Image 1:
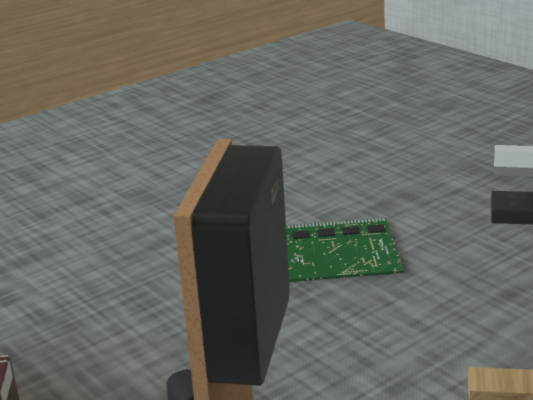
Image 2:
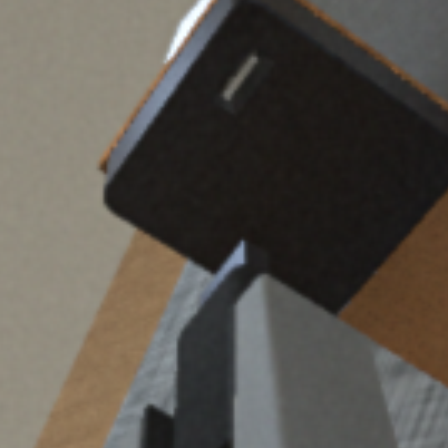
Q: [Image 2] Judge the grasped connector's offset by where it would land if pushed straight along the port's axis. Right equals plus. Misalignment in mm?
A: -2.6 mm
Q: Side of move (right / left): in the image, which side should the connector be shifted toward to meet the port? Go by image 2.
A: Right
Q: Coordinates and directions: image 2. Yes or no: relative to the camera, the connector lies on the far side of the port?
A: Yes
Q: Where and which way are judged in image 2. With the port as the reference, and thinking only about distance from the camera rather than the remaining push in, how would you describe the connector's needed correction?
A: Closer to the camera
